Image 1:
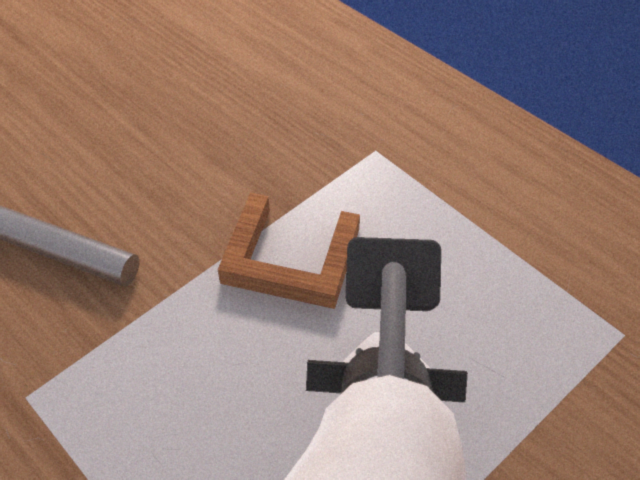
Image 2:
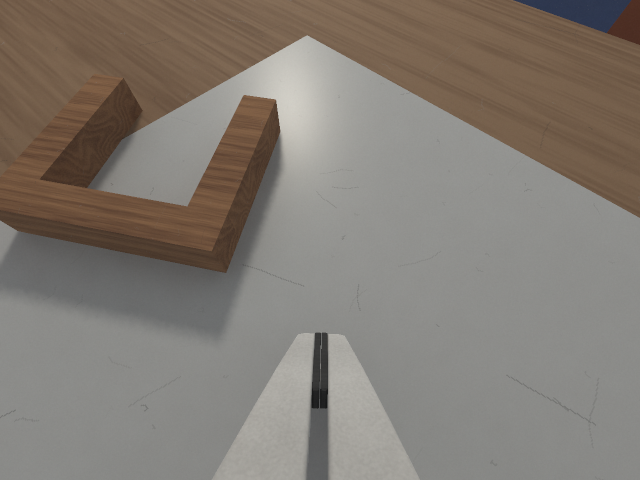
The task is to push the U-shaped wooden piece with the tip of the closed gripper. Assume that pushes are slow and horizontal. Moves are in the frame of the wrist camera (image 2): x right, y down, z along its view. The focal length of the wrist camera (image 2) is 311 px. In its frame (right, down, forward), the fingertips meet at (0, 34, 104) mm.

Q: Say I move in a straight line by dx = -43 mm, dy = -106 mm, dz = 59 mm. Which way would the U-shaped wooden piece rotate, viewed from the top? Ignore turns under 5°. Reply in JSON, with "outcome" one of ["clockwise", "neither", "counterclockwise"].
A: {"outcome": "counterclockwise"}
